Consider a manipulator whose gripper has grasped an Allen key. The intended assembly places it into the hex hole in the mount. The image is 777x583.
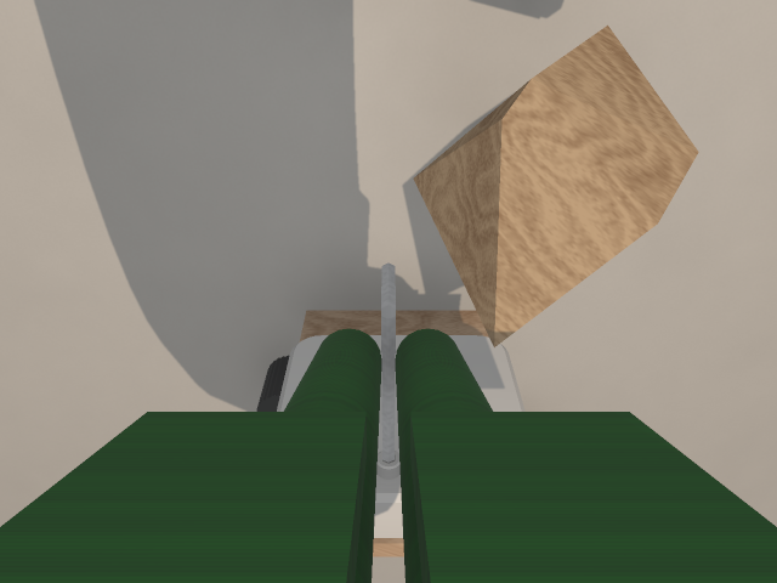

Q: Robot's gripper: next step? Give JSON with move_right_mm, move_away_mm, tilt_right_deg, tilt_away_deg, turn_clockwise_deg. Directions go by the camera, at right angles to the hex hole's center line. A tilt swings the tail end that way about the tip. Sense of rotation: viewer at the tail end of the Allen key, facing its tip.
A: {"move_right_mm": 0.1, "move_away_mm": 0.0, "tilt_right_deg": 0, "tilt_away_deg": 0, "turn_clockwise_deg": 0}
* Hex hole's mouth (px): (388, 457)
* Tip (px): (388, 457)
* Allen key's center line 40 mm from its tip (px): (388, 318)
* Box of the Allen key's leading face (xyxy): [382, 452, 394, 462]

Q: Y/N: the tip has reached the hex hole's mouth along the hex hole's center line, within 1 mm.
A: Yes
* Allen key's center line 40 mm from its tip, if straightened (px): (388, 318)
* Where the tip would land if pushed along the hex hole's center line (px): (388, 457)
